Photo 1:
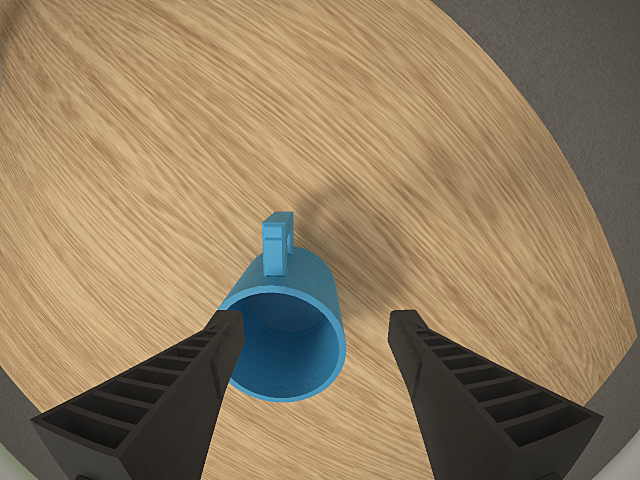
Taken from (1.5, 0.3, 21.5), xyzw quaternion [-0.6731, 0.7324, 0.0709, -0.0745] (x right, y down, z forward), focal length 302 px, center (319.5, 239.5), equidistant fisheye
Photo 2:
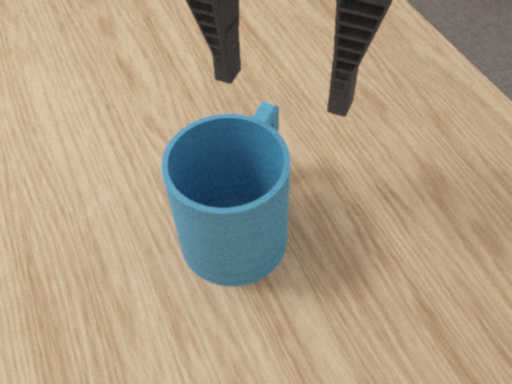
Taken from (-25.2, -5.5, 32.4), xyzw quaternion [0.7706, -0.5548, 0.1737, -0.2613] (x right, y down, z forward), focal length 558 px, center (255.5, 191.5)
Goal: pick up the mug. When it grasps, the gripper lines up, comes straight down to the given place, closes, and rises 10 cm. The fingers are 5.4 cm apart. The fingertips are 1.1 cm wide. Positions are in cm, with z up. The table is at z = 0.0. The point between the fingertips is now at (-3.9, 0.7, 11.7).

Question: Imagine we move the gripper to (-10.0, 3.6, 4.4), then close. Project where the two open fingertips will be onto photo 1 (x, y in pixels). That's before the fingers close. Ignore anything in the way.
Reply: (242, 356) and (321, 358)

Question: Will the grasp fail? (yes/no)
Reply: yes

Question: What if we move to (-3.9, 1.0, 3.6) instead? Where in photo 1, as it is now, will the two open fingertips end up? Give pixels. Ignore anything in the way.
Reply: (268, 266) and (355, 266)

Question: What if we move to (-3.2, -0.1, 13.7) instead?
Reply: (252, 339) and (428, 335)

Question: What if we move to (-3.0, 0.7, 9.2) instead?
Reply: (252, 282) and (375, 282)

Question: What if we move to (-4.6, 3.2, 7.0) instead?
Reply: (221, 299) and (322, 301)
